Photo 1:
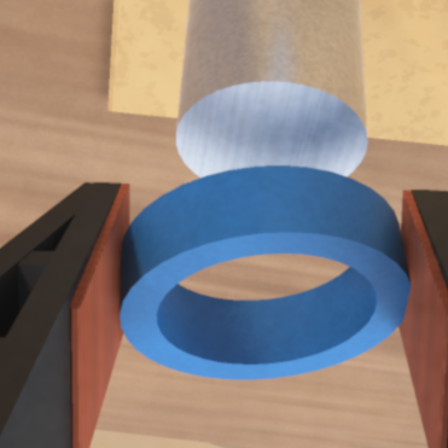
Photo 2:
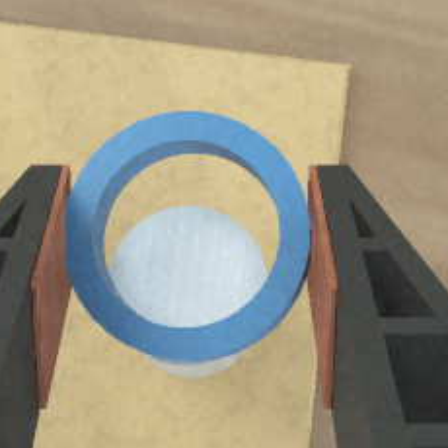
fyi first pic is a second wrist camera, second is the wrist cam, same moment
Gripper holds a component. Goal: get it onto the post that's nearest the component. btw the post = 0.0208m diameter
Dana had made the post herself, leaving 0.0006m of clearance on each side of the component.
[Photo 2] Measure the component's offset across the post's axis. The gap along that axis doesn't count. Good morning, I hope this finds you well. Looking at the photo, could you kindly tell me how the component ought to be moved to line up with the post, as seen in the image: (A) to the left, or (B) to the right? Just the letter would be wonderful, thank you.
A
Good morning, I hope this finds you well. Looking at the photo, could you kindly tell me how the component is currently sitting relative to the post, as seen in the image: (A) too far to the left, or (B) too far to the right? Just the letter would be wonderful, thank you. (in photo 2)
B
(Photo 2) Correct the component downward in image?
Yes
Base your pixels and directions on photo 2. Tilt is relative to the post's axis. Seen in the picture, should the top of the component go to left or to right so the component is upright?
right
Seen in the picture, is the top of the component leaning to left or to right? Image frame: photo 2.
left
